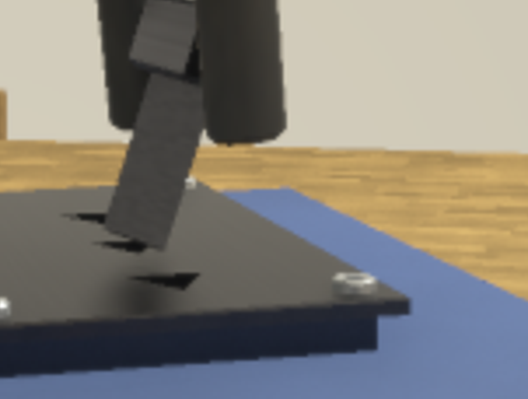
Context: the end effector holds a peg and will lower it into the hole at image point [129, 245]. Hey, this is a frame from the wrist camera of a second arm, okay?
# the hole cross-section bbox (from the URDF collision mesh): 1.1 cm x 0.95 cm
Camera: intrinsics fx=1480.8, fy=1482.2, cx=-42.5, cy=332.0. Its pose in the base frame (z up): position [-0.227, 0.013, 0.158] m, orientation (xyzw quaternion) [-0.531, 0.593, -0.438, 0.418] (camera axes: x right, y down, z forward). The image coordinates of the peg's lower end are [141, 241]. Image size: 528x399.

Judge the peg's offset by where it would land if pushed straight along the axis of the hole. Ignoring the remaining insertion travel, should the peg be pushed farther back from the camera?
Yes.

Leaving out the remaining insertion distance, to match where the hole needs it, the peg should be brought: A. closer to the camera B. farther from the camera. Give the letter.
B

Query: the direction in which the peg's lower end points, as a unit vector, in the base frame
[-0.03, 0.31, -0.95]

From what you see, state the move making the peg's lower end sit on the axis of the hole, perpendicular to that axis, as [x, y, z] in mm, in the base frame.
[9.7, -0.1, 0.0]

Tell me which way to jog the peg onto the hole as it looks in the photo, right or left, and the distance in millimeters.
Left, 1.8 millimeters

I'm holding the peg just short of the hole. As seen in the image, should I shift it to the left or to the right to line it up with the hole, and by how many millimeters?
To the left, 1.8 mm

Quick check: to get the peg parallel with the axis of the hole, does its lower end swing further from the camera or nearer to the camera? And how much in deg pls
Further, 6 degrees

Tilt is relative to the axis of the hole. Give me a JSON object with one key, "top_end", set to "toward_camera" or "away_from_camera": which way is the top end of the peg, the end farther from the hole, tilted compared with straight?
{"top_end": "away_from_camera"}

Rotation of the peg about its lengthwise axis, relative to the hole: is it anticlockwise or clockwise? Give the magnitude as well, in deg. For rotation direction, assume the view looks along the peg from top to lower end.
Anticlockwise, 18 degrees

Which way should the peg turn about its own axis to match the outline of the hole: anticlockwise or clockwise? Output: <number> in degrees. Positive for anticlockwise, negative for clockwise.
-18

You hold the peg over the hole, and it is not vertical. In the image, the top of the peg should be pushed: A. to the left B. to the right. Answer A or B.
A

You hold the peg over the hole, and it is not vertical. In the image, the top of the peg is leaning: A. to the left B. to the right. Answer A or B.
B

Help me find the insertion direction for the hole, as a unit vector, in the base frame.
[0.00, 0.00, -1.00]

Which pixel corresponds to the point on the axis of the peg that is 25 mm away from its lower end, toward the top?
[195, 72]

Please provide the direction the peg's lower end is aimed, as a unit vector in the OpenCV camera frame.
[-0.28, 0.94, 0.20]

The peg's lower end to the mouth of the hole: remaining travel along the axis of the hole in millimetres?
2.6 mm

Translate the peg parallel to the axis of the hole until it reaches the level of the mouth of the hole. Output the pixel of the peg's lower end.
[141, 259]
